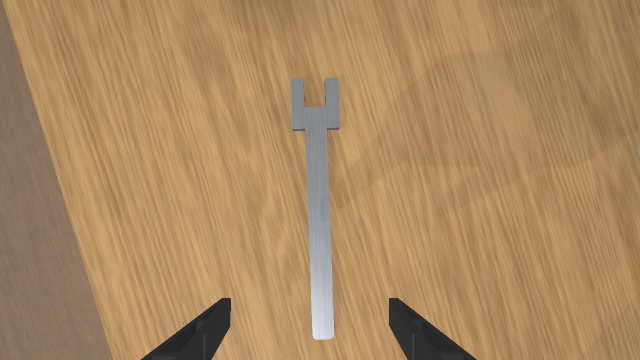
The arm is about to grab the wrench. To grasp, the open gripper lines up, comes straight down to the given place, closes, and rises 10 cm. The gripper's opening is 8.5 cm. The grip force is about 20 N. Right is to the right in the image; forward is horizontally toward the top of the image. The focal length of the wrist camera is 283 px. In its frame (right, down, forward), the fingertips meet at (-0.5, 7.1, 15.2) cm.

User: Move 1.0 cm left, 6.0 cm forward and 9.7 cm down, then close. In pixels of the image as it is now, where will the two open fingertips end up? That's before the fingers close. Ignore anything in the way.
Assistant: (251, 192) and (348, 193)

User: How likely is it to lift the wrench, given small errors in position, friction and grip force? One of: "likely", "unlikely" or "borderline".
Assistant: likely

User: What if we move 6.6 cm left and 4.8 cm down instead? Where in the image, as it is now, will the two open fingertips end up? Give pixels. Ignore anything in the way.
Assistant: (154, 281) and (277, 281)

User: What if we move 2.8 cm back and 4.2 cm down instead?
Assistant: (248, 325) and (372, 325)

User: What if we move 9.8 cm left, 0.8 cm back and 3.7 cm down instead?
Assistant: (95, 300) and (226, 300)

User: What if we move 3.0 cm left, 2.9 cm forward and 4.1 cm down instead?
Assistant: (203, 241) and (328, 242)
